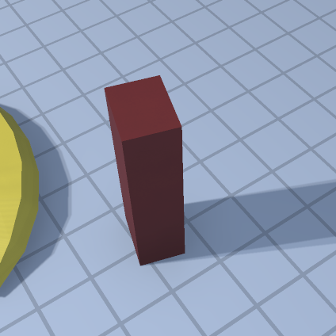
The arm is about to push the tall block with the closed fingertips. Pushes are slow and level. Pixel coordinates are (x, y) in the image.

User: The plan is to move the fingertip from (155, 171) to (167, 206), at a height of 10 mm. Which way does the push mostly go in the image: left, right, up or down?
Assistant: down

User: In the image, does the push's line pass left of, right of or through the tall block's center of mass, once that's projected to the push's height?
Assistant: Right of it

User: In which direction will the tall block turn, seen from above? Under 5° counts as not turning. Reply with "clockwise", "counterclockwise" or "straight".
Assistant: clockwise
